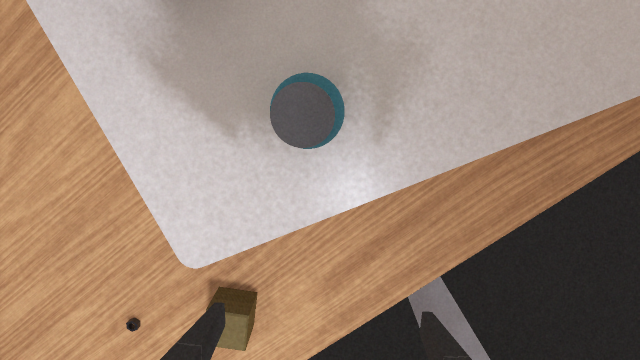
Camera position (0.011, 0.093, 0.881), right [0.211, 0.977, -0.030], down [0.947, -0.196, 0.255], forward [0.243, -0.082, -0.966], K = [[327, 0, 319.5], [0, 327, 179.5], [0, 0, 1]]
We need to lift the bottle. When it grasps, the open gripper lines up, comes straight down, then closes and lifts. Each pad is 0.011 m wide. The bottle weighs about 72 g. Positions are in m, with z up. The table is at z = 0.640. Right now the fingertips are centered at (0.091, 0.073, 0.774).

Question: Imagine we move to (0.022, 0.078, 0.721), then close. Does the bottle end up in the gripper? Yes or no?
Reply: Yes

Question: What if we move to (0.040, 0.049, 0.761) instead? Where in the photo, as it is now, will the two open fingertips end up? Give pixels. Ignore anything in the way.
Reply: (139, 191) and (330, 198)

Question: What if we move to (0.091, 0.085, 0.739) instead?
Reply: (270, 262) and (425, 268)

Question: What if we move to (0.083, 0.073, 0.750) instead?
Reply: (236, 263) and (403, 270)

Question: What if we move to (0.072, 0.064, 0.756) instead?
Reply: (206, 252) and (383, 259)

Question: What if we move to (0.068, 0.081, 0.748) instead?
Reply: (245, 229) and (415, 235)

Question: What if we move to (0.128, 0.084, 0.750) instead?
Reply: (284, 342) and (442, 349)
